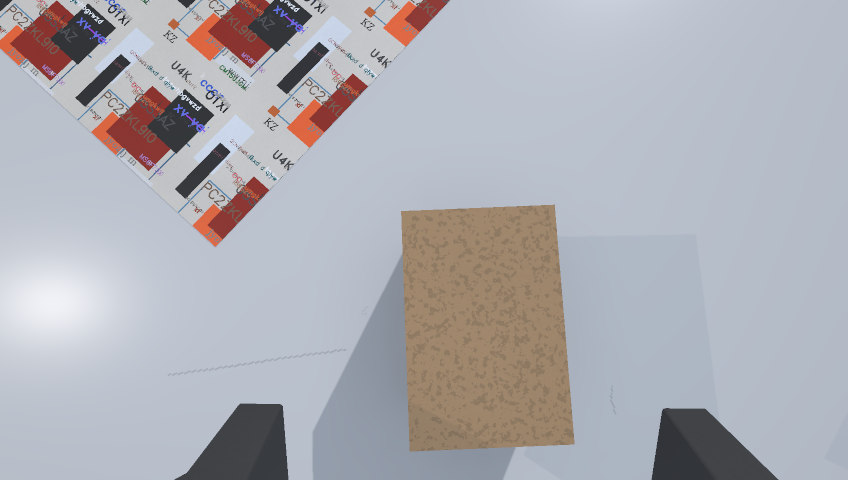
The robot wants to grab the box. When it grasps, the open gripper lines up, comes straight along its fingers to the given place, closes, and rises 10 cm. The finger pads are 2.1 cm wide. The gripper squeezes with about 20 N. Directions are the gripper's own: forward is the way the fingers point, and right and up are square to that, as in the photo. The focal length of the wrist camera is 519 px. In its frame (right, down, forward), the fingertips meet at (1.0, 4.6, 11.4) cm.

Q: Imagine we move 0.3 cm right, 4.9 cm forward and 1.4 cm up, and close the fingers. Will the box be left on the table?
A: No.
